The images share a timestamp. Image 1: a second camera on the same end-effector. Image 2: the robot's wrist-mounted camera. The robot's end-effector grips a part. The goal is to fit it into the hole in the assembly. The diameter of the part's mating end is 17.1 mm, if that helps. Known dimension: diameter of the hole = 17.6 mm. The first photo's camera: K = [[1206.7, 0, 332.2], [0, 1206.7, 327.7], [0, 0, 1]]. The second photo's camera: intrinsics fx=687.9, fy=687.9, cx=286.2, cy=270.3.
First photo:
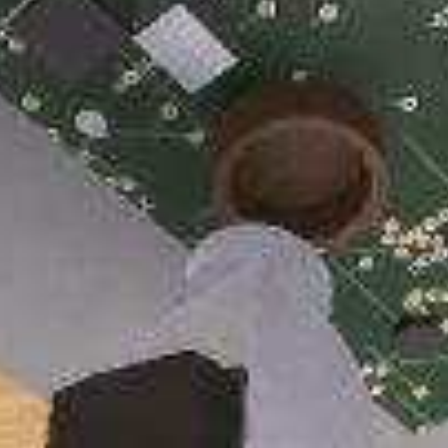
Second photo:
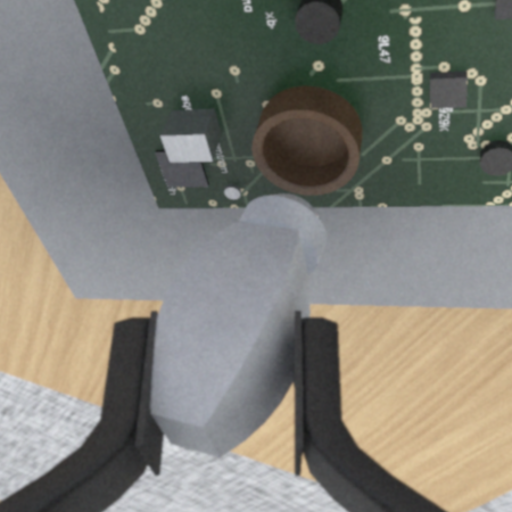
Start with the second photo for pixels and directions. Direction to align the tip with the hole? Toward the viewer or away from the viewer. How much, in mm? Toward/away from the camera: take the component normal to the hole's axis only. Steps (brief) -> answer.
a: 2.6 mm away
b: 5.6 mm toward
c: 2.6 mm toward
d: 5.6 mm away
The second photo: tip at (292, 212), hole at (305, 155)
The first photo: tip at (261, 264), hole at (300, 189)
Let g be the gap along the axis, d the offset away from the second photo's camera, and s the offset to the right in the second photo
s ≈ 0.0 mm
In the second photo it looks 11.5 mm out along the axis: 0.65 g + 0.76 d = 11.5
In the first photo it looks -5.4 mm across the axis (right is positive): -0.96 d + 0.28 s = -5.4
Solving: g = 11.1 mm, d = 5.6 mm
Answer: b
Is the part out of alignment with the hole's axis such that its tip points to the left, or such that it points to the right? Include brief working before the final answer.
Tip at (292, 212)
30 mm back along its center line: (234, 334)
If it were straight, that would be at (265, 335)
The difference has a component of 30.3 px to the left
At about 5.83 px/mm, that's 30.3 / 5.83 = 5.2 mm
Its rear end leans asin(5.2 / 30) = 10° that way, so its tip points to the right
Answer: Right
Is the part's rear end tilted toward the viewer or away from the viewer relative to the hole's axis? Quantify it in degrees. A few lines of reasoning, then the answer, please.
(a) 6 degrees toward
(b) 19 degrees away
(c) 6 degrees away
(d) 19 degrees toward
If it were straight, the part would be seen about 45° from end-on
It's seen about 51° from end-on
Its rear end leans 51 - 45 = 6° away from the viewer, so its tip points toward the viewer
Answer: c
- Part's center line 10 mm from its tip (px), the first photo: (252, 316)
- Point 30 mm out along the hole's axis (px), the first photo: (317, 369)
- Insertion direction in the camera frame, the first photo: [-0.08, -0.72, 0.69]
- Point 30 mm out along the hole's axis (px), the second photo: (280, 265)
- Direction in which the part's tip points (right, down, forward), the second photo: [0.34, -0.75, 0.57]
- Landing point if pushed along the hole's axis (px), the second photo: (300, 175)
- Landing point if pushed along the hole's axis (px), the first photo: (258, 203)
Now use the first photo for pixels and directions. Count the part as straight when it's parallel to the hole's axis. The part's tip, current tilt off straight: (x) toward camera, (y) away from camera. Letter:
y
